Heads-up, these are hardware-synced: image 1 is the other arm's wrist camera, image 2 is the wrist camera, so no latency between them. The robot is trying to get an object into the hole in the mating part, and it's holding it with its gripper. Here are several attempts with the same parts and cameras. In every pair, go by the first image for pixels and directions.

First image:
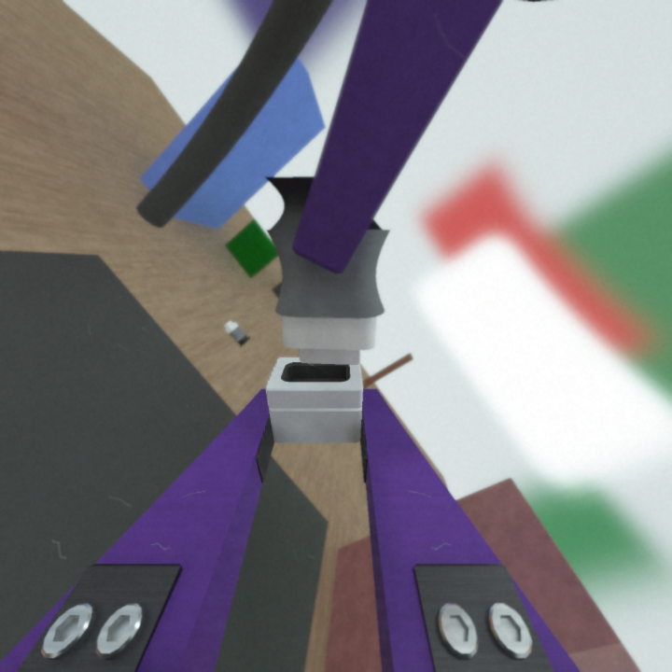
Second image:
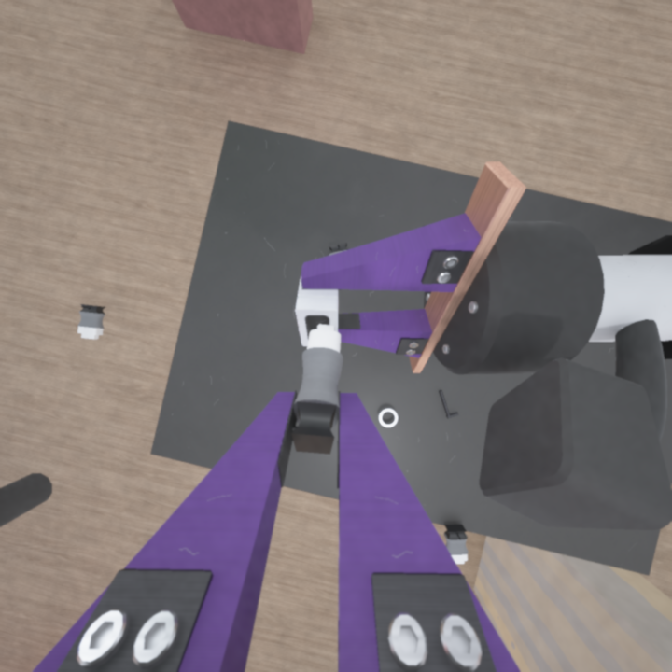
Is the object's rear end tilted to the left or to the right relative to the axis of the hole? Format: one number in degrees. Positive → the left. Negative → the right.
0

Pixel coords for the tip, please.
[330, 358]

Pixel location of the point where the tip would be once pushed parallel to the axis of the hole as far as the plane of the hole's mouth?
[331, 378]

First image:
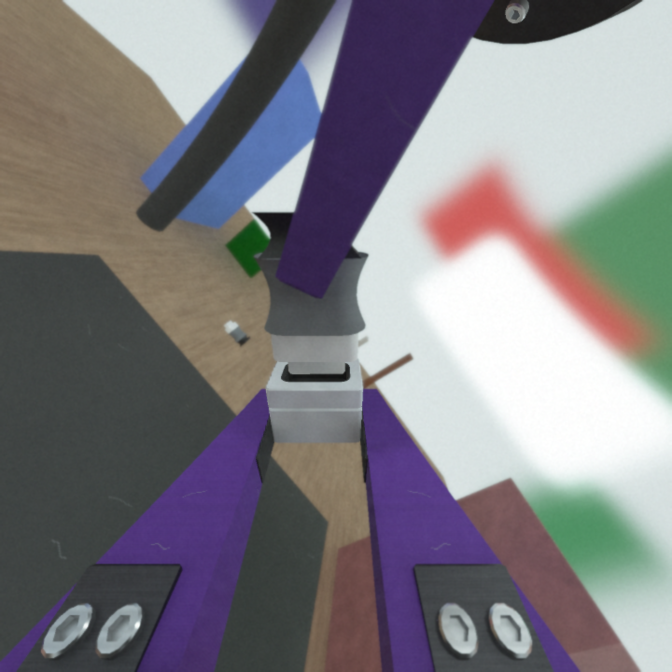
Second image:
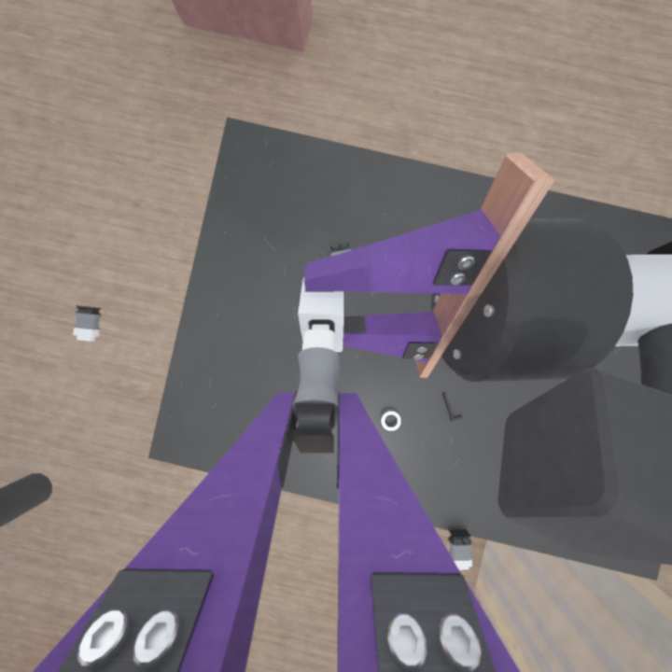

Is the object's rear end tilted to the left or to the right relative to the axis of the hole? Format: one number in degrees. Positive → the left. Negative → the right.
0

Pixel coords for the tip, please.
[317, 368]

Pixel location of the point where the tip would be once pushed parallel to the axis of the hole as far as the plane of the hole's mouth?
[317, 371]
